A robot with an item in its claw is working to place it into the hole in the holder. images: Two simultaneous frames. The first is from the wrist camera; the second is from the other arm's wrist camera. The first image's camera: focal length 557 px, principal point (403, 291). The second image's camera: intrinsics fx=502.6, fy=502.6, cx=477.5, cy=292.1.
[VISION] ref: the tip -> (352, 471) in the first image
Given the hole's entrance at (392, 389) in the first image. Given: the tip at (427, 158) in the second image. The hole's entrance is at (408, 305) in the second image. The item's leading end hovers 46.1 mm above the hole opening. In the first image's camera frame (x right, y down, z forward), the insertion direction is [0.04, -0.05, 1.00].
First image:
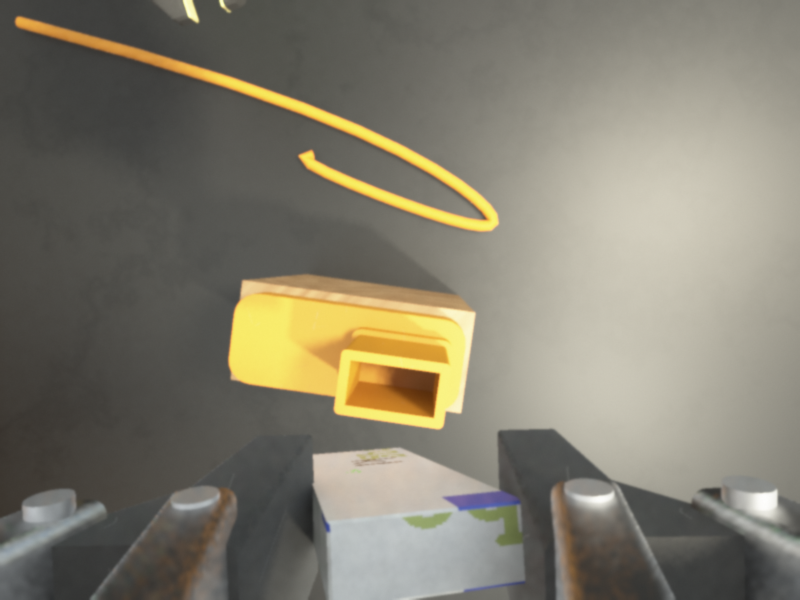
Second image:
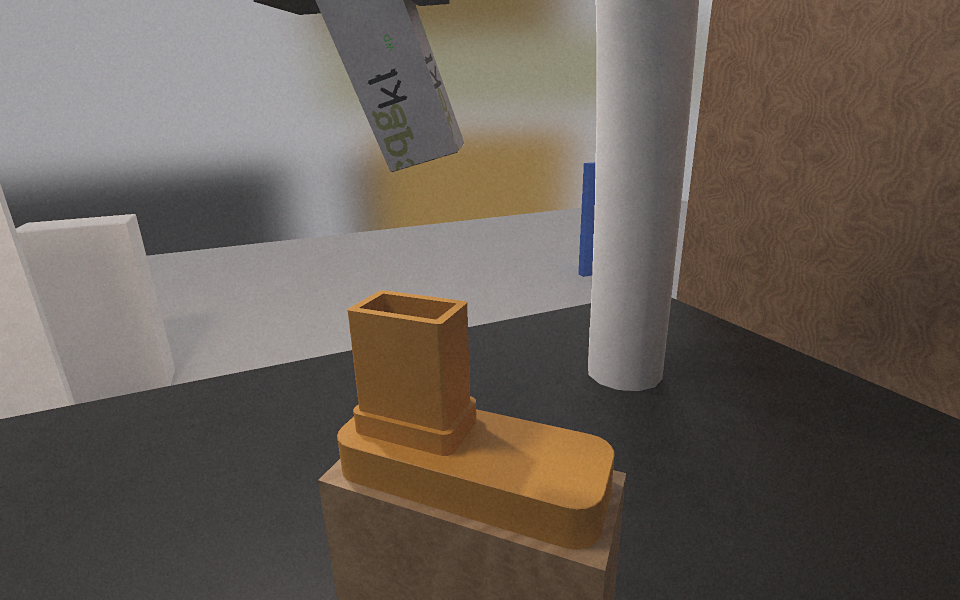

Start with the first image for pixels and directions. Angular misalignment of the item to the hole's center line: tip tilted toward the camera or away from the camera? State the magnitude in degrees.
Away, 18 deg

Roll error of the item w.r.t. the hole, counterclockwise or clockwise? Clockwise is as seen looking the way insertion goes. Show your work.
Across its tip, its midline runs from (302, 475) to (400, 467)
Matched to the hole, that would run from (302, 466) to (400, 475)
So it's rolled about 10° counterclockwise
Answer: Counterclockwise

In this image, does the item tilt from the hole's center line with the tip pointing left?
Yes

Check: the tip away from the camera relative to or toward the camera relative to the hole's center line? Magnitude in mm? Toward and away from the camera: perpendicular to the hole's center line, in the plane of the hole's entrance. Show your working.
The first image: tip at (352, 471), hole at (392, 389)
The second image: tip at (427, 158), hole at (408, 305)
Let g be the gap along the axis, d the offset away from the first image's camera, and s the offset to the right in the first image
s ≈ -3.3 mm
In the first image it looks 20.6 mm out along the axis: 0.23 g + 0.97 d + 0.04 s = 20.6
In the second image it looks 44.9 mm out along the axis: 0.93 g + 0.27 d + 0.24 s = 44.9
Solving: g = 46.1 mm, d = 10.4 mm
Answer: Away, 10.4 mm
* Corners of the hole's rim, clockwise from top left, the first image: (350, 359), (440, 372), (434, 418), (344, 405)
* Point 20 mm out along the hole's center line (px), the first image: (387, 405)
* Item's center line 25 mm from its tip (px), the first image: (368, 488)
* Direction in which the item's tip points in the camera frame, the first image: [-0.21, 0.18, 0.96]
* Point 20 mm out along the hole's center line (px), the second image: (403, 246)
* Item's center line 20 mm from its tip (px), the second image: (402, 93)
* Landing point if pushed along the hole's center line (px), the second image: (435, 297)
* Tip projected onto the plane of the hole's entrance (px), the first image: (372, 416)
